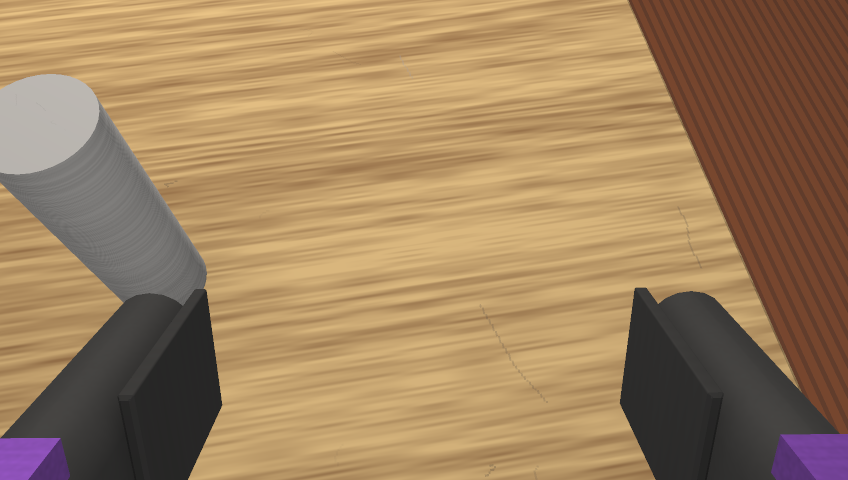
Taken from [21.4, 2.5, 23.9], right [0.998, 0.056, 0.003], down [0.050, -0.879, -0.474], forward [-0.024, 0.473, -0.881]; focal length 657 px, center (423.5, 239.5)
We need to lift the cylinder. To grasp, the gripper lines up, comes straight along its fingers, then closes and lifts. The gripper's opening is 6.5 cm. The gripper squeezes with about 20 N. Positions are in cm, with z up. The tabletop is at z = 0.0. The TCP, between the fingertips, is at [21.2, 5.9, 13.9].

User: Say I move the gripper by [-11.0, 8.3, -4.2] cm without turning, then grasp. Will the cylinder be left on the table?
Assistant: No.

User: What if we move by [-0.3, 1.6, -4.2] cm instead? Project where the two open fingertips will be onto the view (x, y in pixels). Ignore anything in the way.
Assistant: [267, 341] and [554, 340]

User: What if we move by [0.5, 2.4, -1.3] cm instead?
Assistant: [284, 254] and [622, 253]

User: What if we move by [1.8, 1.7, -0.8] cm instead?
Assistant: [348, 277] and [708, 275]

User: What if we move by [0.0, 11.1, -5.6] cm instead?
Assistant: [337, 68] and [545, 68]
